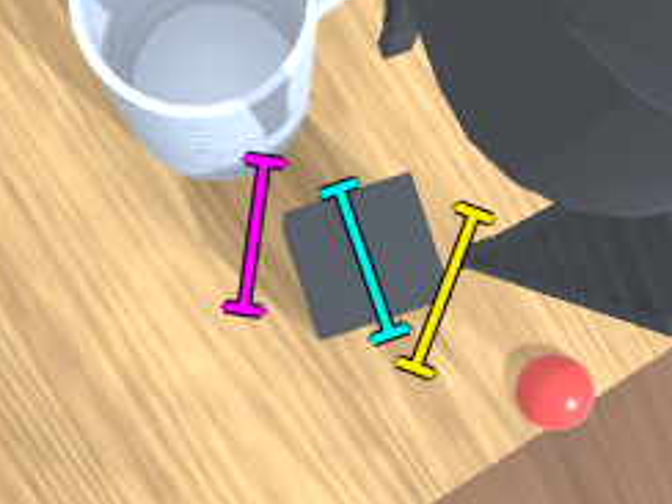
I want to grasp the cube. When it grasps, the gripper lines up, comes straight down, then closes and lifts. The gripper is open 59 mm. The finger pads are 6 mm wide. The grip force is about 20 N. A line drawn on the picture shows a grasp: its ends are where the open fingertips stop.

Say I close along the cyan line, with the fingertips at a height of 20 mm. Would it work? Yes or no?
Yes
